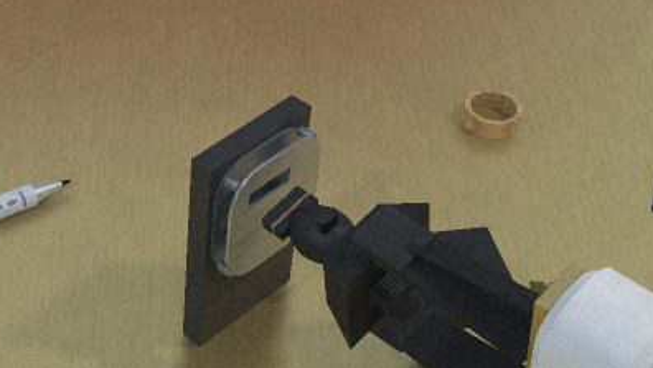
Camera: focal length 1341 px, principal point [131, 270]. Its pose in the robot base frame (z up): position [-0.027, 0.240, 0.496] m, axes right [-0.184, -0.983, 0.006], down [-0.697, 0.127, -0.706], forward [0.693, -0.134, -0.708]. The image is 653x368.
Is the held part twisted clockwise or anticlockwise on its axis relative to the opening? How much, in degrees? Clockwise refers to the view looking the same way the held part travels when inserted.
Anticlockwise, 14 deg
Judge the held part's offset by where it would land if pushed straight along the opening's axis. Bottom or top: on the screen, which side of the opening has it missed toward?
bottom
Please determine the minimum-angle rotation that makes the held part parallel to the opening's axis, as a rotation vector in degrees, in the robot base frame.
[0, 0, 0]
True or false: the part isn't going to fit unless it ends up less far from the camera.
False
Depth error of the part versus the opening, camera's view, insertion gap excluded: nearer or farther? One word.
nearer
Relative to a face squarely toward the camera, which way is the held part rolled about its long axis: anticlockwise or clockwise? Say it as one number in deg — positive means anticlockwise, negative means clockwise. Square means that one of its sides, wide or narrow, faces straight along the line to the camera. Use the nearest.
-28
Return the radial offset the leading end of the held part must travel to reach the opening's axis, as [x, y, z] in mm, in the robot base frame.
[2.9, -4.5, 0.3]
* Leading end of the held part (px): [279, 206]
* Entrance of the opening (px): [269, 188]
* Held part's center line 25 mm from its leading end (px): [322, 234]
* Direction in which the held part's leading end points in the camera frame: [-0.69, -0.51, 0.51]
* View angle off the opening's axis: 62 deg
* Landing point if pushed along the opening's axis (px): [261, 194]
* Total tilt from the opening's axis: 0 deg
